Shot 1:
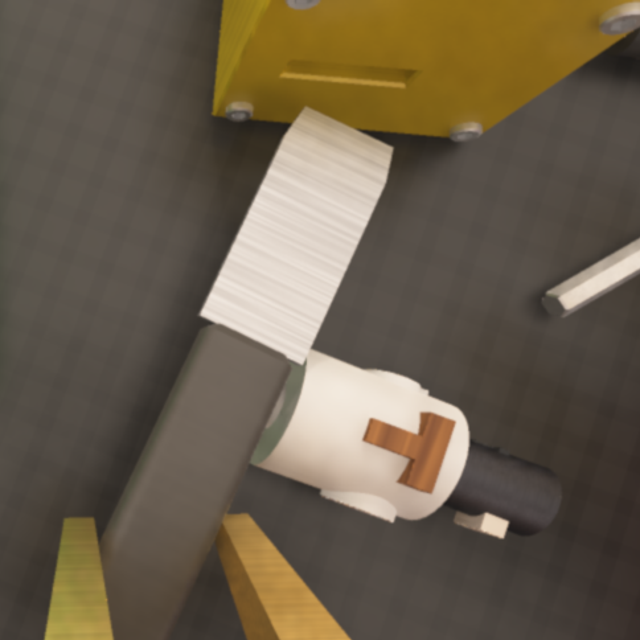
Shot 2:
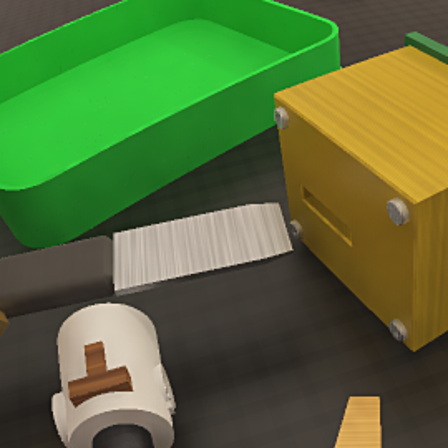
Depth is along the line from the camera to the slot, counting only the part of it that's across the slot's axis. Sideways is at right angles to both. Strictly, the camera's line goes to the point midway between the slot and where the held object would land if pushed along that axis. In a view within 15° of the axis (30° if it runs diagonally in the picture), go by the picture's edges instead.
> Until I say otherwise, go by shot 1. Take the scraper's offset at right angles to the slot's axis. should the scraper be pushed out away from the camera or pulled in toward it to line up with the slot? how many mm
pushed out away from the camera, 1.8 mm

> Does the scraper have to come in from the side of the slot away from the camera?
No

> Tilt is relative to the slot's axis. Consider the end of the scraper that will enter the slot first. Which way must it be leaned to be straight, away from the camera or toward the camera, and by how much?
Toward the camera, 8°

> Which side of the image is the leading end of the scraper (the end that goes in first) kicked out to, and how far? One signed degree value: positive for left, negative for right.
-18°

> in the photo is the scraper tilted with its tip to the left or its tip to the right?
right

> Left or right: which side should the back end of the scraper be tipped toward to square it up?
Right

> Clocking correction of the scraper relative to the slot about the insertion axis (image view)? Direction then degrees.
CCW 3 deg
